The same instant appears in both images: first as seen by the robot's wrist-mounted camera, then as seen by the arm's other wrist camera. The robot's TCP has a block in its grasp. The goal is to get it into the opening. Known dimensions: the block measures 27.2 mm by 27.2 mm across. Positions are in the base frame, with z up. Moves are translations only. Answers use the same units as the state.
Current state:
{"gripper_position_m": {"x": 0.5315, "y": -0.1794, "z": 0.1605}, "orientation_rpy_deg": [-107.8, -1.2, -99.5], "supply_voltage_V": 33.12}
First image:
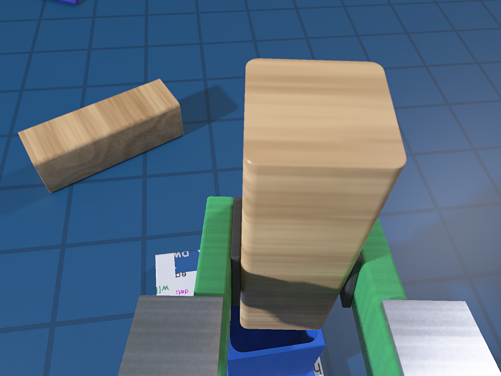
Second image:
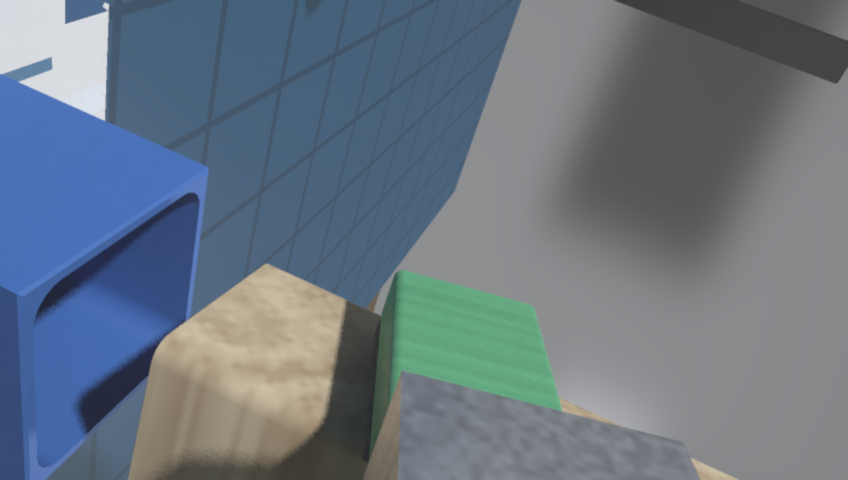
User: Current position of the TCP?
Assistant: {"x": 0.5315, "y": -0.1794, "z": 0.1605}
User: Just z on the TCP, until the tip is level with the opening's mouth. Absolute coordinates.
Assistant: {"x": 0.5315, "y": -0.1794, "z": 0.1485}
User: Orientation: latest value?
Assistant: [-107.8, -1.2, -99.5]
